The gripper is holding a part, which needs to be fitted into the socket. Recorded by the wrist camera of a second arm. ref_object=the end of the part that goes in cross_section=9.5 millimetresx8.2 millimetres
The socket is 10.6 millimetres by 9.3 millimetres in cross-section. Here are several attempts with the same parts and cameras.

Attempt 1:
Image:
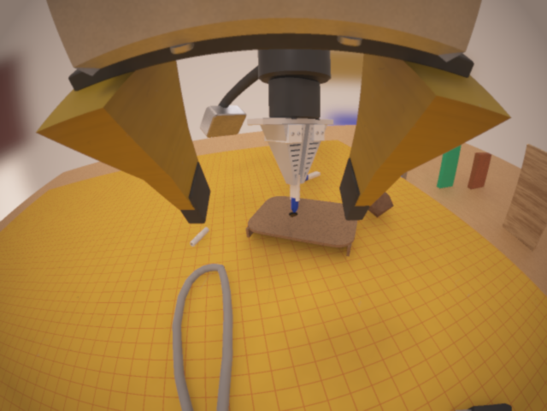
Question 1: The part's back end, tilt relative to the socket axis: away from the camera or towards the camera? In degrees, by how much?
away, 9°
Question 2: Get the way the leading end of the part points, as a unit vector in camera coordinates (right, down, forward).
[0.02, 0.94, 0.35]

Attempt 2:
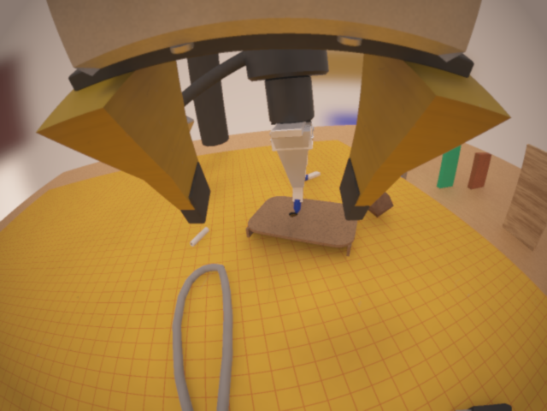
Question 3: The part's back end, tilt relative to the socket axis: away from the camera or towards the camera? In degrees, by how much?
away, 2°
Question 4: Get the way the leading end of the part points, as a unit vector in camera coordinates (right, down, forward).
[0.00, 0.89, 0.46]

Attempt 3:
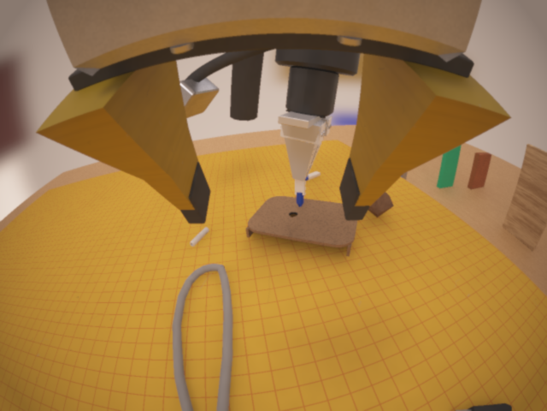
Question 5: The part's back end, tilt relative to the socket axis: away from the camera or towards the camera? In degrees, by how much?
away, 3°
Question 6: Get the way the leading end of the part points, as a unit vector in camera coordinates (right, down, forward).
[0.05, 0.90, 0.44]

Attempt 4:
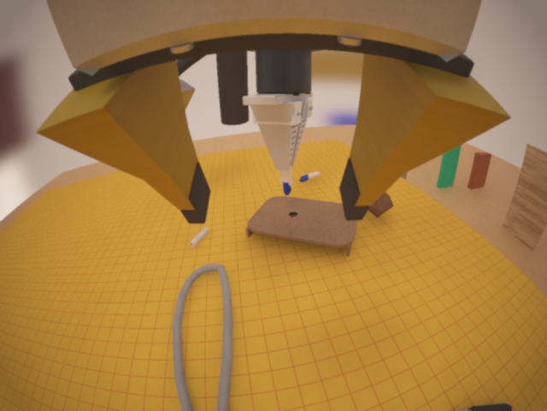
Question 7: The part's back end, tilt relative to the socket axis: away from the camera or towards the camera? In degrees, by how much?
towards, 14°
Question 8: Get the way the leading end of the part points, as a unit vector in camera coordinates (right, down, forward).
[0.10, 0.73, 0.67]

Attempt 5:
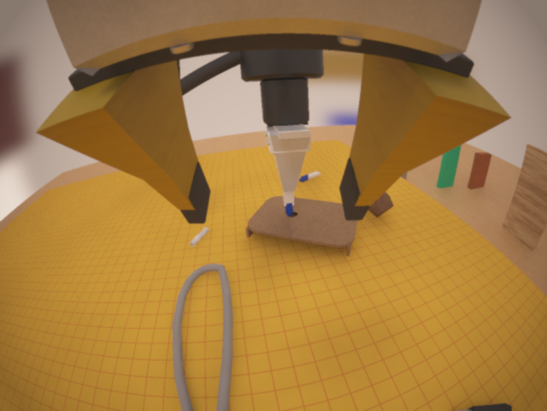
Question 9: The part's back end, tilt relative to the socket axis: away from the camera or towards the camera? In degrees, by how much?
0°
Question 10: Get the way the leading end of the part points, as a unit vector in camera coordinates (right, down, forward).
[0.07, 0.87, 0.48]

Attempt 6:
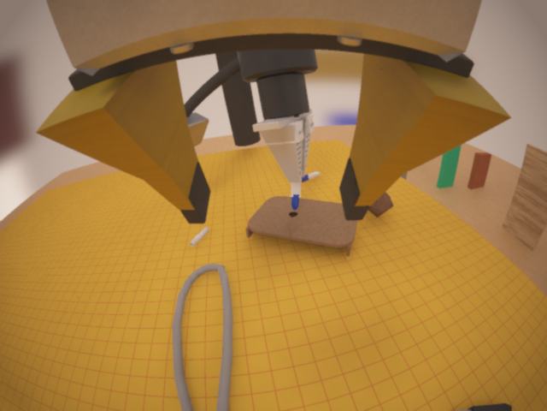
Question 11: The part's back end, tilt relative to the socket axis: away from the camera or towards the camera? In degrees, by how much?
away, 18°
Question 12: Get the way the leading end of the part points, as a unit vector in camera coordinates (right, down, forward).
[-0.04, 0.98, 0.20]

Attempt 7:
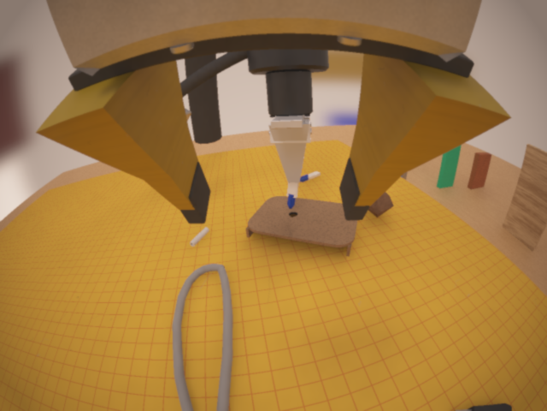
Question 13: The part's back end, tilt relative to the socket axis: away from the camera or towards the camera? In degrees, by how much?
away, 4°
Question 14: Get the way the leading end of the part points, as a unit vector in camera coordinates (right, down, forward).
[-0.08, 0.90, 0.43]

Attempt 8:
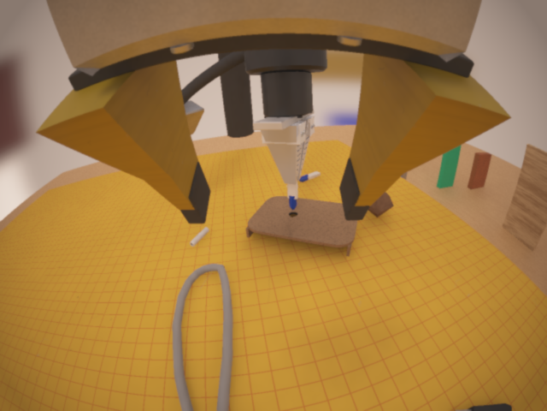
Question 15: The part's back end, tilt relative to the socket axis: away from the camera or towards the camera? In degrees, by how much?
0°
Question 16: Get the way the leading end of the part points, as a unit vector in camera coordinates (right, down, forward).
[0.07, 0.87, 0.48]
